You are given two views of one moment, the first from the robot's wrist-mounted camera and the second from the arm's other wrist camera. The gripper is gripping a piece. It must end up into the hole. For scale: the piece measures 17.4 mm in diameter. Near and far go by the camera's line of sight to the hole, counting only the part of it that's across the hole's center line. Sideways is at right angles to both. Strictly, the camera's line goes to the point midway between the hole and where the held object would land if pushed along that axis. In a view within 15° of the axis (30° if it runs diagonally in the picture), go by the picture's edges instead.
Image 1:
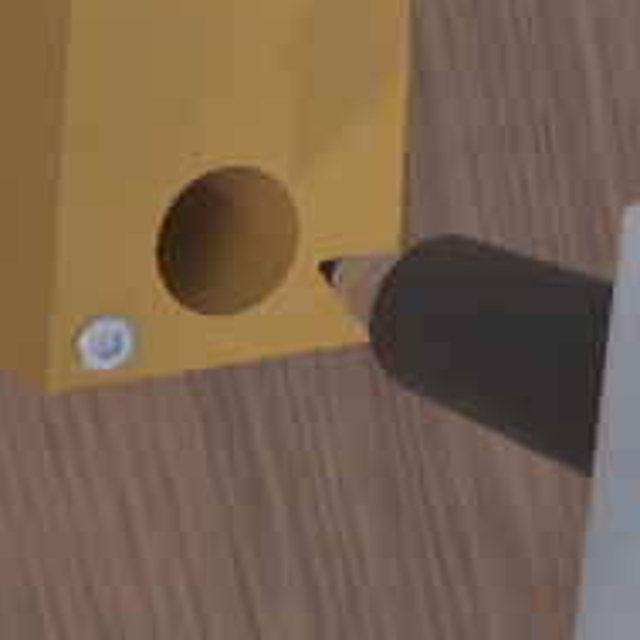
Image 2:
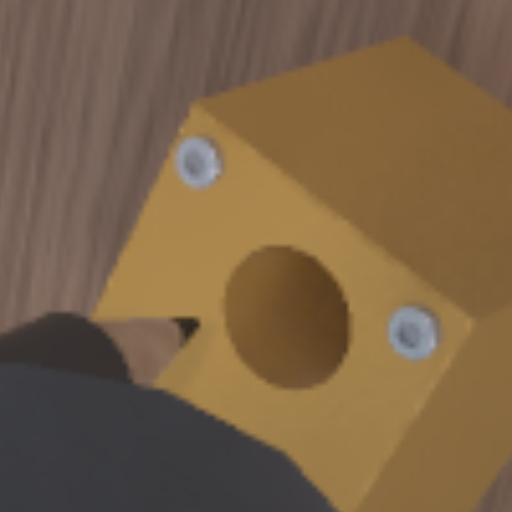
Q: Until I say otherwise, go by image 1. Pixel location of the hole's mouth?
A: [230, 240]

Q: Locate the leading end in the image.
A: [324, 267]

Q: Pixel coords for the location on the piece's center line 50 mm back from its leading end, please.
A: [568, 363]

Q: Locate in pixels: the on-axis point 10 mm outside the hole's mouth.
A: [270, 251]

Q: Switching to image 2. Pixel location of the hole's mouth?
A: [285, 318]

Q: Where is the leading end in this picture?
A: [193, 323]

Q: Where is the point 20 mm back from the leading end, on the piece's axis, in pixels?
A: [103, 367]

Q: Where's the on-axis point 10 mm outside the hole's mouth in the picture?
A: [240, 338]

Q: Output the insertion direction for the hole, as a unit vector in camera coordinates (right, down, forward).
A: [0.72, -0.31, 0.61]

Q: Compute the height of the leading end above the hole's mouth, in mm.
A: 16.3 mm

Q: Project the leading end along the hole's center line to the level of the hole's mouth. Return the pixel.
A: [268, 291]

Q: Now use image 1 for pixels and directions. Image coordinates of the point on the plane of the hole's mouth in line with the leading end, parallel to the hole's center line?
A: [258, 249]

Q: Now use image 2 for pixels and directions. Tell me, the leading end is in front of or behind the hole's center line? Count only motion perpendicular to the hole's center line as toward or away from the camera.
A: behind

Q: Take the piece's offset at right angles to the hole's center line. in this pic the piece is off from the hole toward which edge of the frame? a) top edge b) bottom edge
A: a

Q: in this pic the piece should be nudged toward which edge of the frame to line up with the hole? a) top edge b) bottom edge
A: b

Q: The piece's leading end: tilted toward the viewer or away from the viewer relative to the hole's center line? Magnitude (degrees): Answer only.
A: away, 4°

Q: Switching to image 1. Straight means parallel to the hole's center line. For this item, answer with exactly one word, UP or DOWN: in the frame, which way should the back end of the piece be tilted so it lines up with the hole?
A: UP

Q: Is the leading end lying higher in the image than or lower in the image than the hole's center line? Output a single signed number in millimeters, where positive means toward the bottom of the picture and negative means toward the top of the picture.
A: 0.2
